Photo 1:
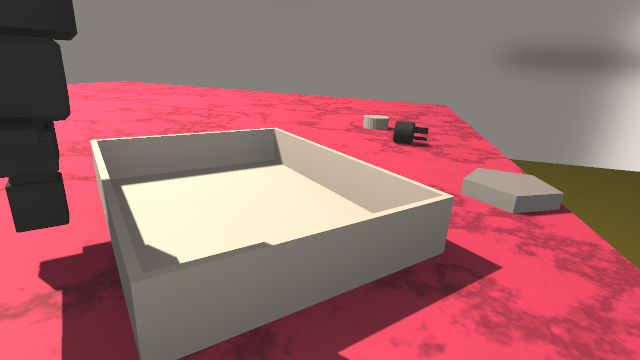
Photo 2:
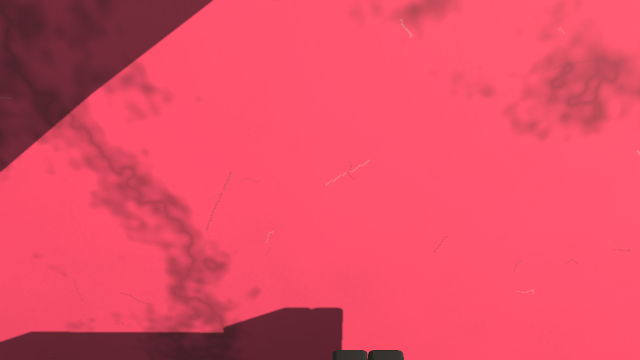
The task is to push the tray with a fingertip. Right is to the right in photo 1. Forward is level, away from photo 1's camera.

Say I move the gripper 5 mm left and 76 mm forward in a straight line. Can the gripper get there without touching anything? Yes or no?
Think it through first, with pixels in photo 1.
Path of the gripper's tip: [44, 222] to [117, 175]
Height above the table: 19 mm to 19 mm
After 33 mm, a finger hits the tray at [102, 194].
Answer: No
